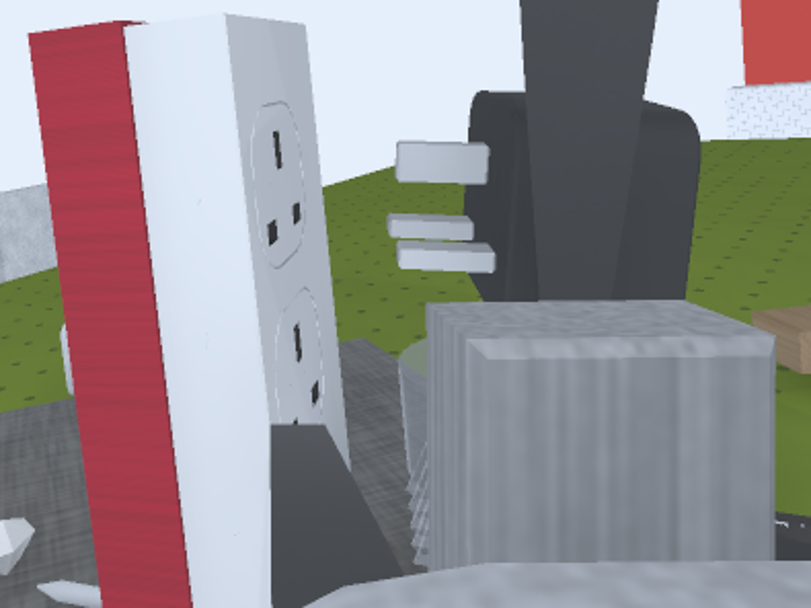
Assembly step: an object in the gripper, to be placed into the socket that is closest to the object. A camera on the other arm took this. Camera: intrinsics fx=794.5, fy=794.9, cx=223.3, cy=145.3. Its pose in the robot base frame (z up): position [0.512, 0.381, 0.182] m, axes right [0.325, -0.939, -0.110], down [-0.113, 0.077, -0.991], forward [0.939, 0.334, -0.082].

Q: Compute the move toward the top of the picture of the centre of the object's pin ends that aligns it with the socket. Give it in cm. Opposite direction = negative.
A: 0.4
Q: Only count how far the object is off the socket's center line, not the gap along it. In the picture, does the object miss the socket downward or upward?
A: It misses downward in the picture.
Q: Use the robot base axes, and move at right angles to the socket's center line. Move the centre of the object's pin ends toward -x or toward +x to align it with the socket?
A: +x
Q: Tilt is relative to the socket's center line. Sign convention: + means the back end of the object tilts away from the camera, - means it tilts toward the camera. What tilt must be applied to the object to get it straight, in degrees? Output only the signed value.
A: -13
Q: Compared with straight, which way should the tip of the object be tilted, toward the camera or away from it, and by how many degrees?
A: Away from the camera, 13°
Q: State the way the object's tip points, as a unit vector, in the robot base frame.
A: [-0.21, 0.97, 0.13]
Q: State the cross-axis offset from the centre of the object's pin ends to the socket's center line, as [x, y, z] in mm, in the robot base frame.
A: [7.5, 0.0, 3.4]
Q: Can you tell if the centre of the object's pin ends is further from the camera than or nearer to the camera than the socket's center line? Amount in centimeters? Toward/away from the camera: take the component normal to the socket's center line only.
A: nearer, 0.7 cm
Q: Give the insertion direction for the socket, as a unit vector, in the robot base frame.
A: [0.00, 1.00, 0.00]
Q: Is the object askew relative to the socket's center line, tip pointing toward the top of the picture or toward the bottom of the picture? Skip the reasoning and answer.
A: up
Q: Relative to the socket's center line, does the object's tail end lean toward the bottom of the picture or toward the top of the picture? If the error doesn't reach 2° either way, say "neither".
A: down
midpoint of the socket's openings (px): (281, 181)
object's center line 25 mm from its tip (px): (516, 199)
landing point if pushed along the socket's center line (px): (274, 201)
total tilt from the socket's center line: 14°
